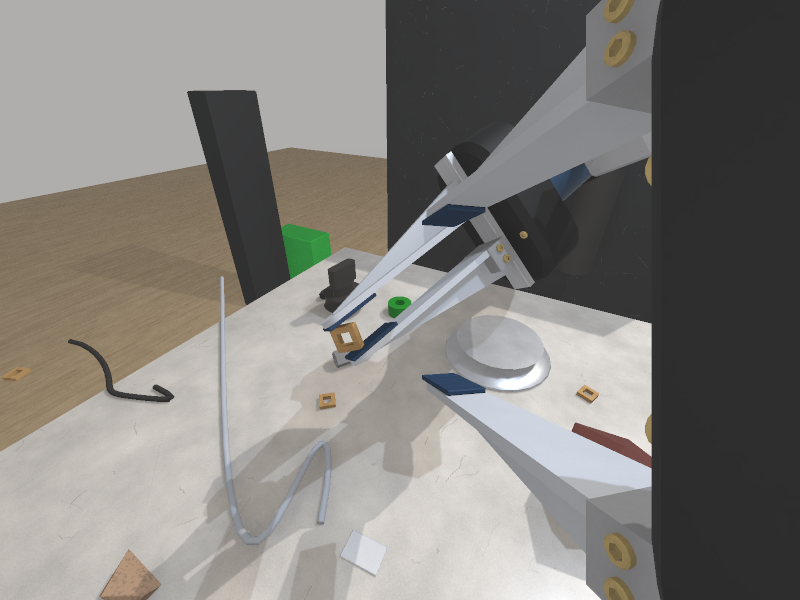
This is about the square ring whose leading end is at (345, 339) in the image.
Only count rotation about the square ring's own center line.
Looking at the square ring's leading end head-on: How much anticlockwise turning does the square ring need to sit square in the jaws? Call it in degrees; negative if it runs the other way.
18
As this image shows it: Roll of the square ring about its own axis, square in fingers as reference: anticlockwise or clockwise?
Clockwise
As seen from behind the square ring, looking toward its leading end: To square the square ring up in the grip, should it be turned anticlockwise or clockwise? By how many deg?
18° clockwise
